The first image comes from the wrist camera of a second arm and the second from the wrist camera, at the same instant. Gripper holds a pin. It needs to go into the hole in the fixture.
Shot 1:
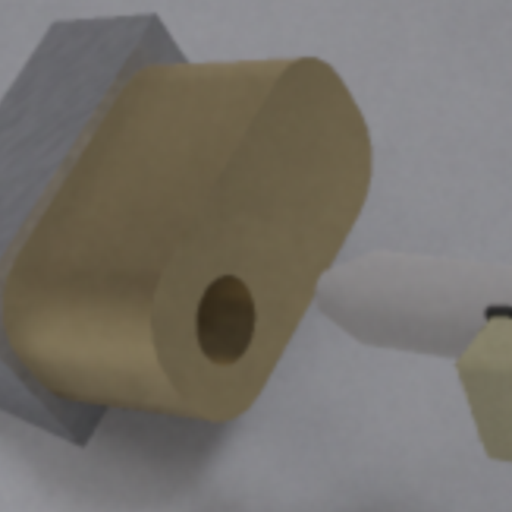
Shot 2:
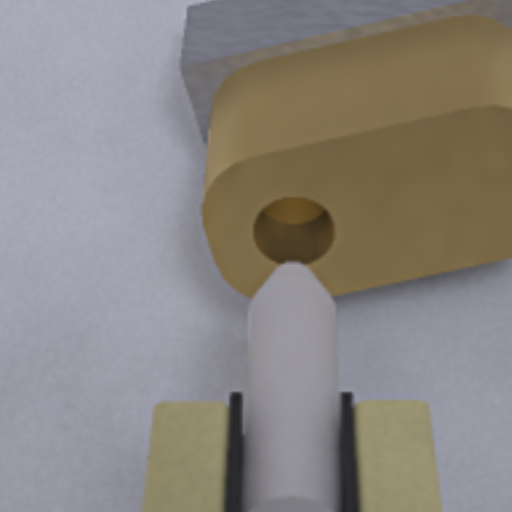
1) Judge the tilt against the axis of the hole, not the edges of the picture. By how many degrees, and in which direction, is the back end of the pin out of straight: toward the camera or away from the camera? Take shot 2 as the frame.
3.6°, away from the camera

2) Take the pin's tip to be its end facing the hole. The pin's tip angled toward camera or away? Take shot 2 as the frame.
toward

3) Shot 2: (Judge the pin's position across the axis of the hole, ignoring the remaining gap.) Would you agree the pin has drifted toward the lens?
Yes

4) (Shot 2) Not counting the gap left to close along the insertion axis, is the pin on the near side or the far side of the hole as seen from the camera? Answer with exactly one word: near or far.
near

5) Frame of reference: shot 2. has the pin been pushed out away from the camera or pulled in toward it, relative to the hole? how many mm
pulled in toward the camera, 5.3 mm
